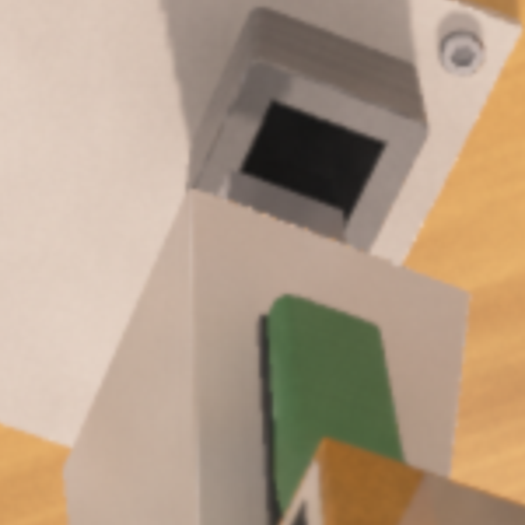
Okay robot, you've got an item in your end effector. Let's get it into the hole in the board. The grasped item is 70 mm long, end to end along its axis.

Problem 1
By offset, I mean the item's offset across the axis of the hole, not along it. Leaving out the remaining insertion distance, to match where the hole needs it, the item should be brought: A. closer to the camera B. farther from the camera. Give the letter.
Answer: A
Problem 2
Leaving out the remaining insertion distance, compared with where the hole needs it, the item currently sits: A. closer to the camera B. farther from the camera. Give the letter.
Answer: B
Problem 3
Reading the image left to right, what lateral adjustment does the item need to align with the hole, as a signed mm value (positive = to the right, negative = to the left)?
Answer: +4.7 mm
